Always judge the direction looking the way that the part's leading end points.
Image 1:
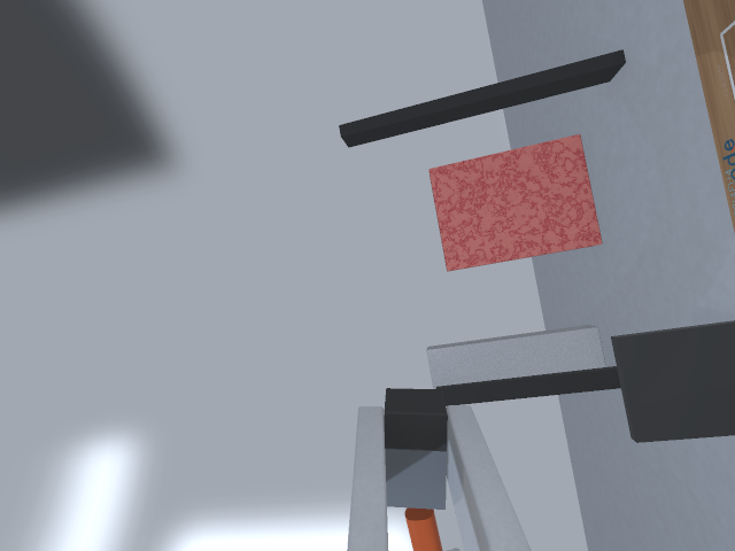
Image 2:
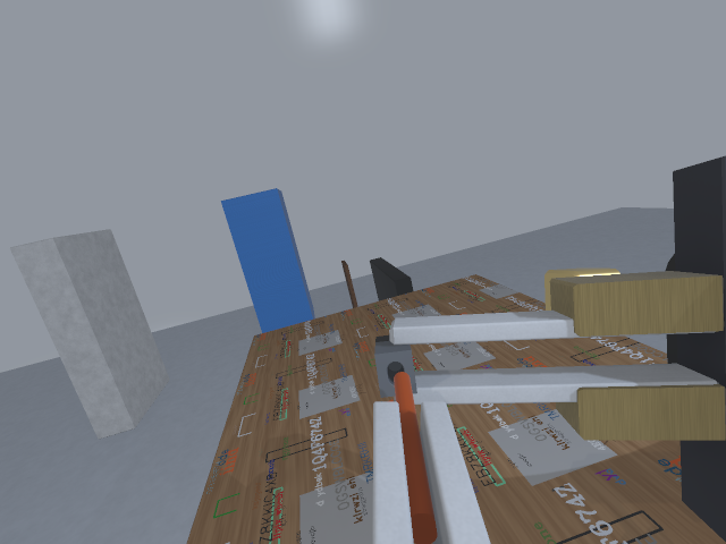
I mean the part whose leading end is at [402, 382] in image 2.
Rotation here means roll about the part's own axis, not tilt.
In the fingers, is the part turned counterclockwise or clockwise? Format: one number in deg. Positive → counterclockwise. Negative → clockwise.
8
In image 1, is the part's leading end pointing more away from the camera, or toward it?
toward
